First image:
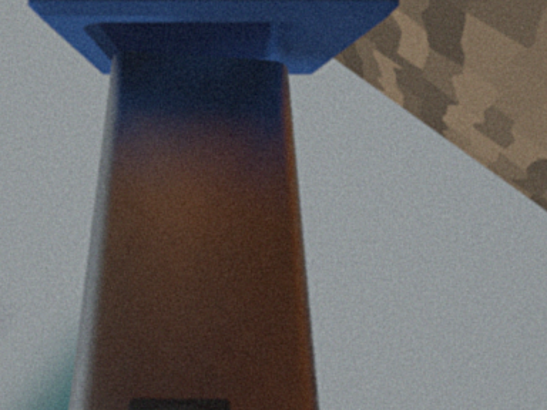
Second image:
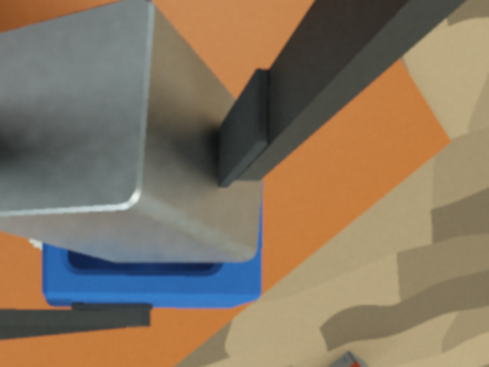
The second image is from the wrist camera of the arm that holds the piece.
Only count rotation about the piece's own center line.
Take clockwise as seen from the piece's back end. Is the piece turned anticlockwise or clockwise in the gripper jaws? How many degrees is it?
clockwise, 4°
